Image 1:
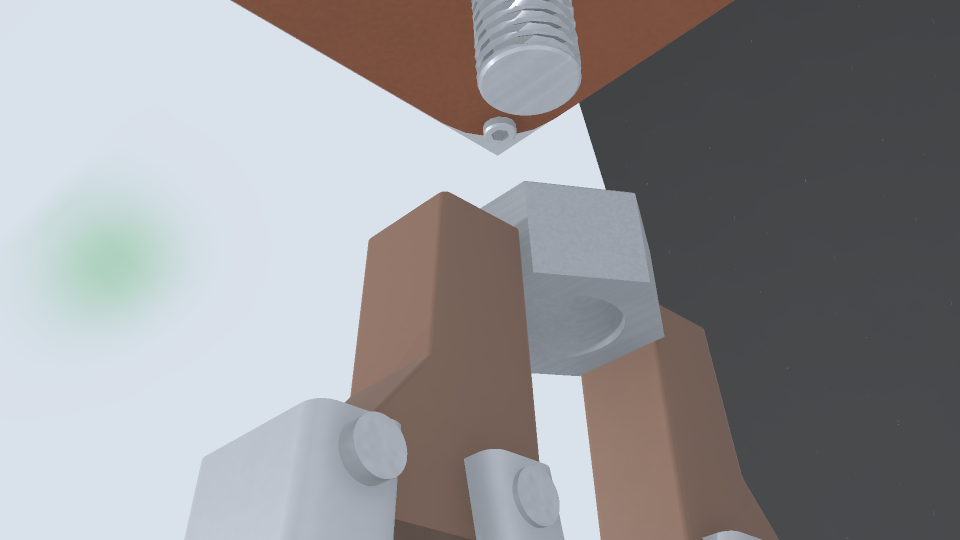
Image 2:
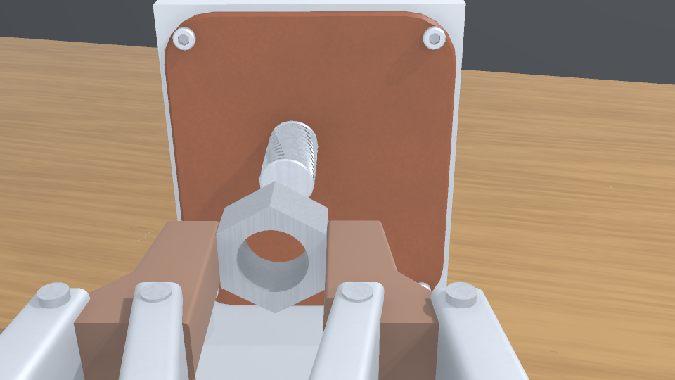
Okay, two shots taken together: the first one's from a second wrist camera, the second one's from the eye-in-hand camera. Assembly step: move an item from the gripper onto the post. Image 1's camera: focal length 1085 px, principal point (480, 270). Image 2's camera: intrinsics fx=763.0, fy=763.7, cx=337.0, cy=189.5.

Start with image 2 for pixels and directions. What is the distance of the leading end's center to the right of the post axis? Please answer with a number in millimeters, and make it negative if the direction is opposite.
0
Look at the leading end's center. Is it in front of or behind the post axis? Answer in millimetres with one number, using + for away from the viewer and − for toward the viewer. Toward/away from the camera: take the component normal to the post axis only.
0
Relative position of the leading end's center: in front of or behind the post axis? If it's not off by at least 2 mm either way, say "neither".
neither
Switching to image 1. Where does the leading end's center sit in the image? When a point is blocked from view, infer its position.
(548, 240)
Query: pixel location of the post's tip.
(530, 83)
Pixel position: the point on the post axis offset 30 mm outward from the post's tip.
(556, 318)
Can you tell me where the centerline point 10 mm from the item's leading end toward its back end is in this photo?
(558, 327)
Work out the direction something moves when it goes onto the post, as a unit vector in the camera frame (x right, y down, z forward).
[-0.06, -0.85, 0.53]
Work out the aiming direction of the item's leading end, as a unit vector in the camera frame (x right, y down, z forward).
[-0.06, -0.85, 0.52]
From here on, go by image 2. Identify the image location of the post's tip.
(286, 184)
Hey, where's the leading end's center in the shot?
(277, 233)
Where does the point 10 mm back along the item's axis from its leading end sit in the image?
(272, 261)
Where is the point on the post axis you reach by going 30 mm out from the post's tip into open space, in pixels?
(274, 258)
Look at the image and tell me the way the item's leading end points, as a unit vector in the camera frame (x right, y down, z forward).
[0.02, -0.44, 0.90]
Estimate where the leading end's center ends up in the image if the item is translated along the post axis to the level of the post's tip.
(286, 184)
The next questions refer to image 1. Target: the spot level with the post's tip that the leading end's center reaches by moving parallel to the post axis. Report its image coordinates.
(530, 83)
